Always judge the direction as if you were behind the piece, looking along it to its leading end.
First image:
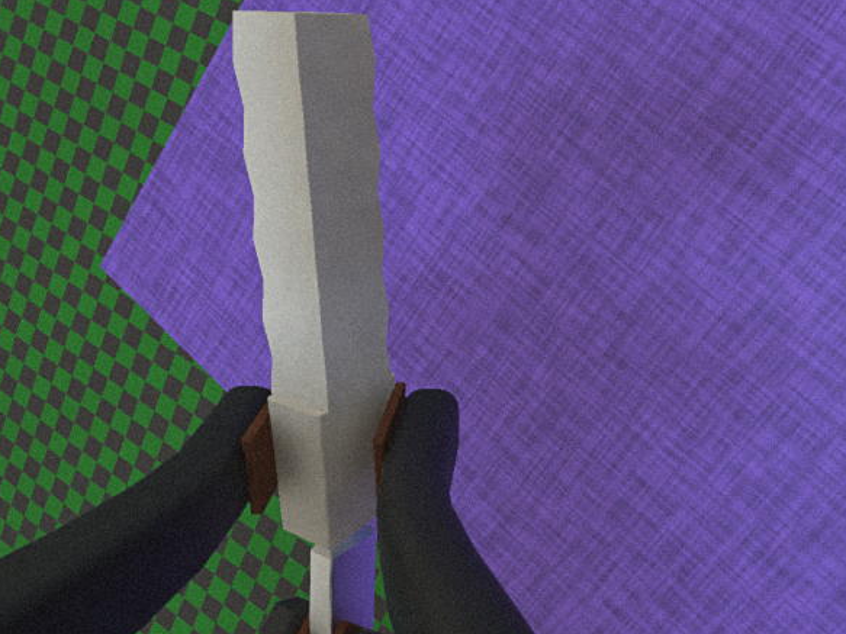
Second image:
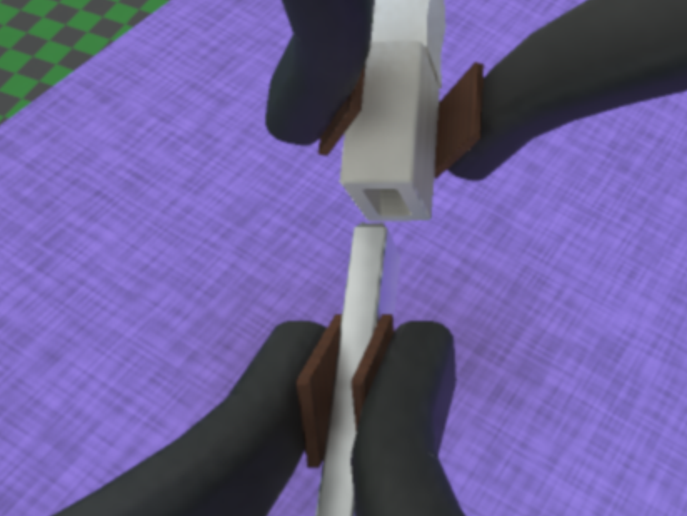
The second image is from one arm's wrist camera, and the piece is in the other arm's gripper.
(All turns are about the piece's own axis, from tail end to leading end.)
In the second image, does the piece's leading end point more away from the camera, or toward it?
Toward
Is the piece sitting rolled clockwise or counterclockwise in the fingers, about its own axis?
Clockwise
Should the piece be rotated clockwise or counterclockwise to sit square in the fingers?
Counterclockwise
